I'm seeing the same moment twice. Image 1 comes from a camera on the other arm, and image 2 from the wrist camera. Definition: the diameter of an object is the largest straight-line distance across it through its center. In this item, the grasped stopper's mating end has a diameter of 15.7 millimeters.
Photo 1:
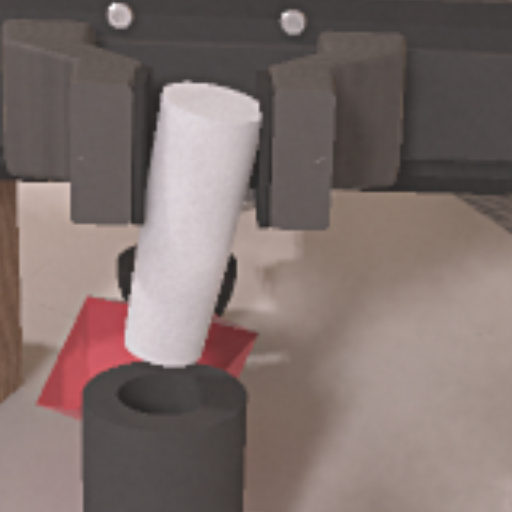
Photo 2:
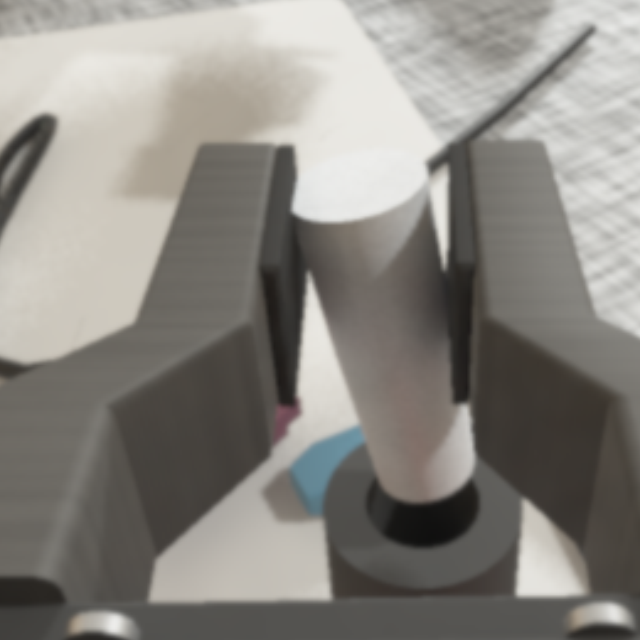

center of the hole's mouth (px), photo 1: (164, 393)
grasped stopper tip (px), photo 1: (163, 346)
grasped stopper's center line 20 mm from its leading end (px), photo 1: (184, 242)
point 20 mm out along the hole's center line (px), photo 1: (166, 287)
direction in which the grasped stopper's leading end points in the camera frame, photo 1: [-0.23, 0.87, 0.44]
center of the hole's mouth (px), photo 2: (422, 500)
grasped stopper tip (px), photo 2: (426, 465)
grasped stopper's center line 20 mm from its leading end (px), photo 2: (398, 351)
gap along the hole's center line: 9 mm
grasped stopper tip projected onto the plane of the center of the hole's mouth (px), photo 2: (426, 506)
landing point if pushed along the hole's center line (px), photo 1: (162, 391)
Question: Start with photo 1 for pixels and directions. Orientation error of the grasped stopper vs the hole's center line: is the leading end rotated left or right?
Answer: left
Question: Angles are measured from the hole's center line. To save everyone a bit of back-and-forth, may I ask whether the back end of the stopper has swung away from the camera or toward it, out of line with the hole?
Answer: Toward
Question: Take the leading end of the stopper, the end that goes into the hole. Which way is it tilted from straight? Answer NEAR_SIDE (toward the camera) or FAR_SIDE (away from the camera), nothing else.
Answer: FAR_SIDE
